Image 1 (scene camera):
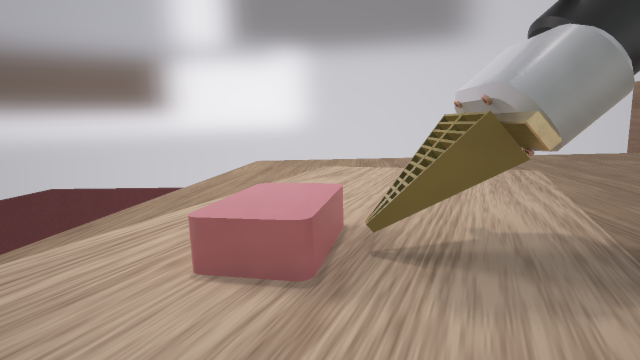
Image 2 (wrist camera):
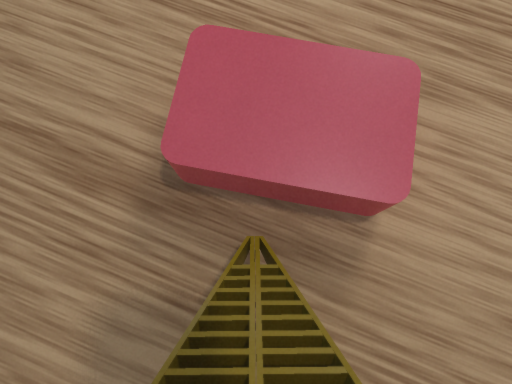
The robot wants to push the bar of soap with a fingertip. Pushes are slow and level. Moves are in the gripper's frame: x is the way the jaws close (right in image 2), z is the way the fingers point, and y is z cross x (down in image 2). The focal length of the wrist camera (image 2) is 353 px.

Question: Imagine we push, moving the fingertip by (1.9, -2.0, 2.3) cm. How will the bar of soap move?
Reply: It slides, and turns counterclockwise by about 15° (seen from above).
